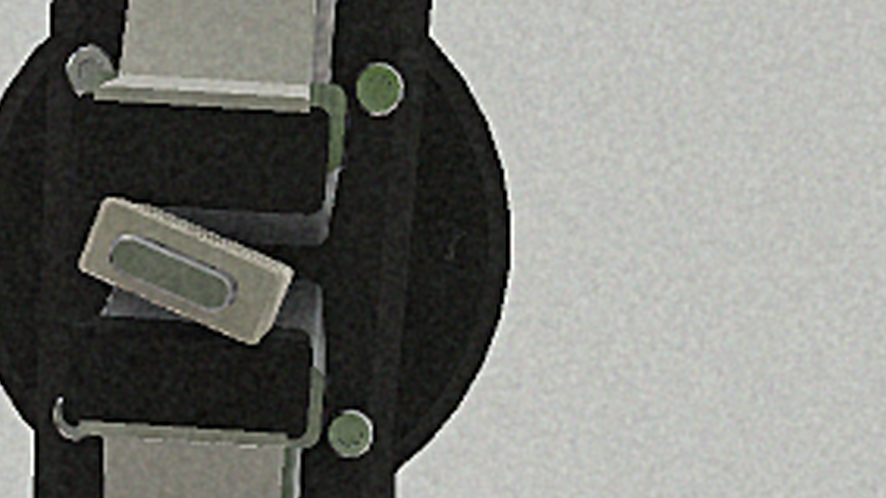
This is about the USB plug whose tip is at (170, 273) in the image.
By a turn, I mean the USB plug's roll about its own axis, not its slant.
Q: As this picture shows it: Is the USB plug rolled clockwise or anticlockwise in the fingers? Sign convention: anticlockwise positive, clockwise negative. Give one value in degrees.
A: -19
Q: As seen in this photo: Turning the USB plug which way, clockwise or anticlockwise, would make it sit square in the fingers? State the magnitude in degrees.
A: anticlockwise, 19°
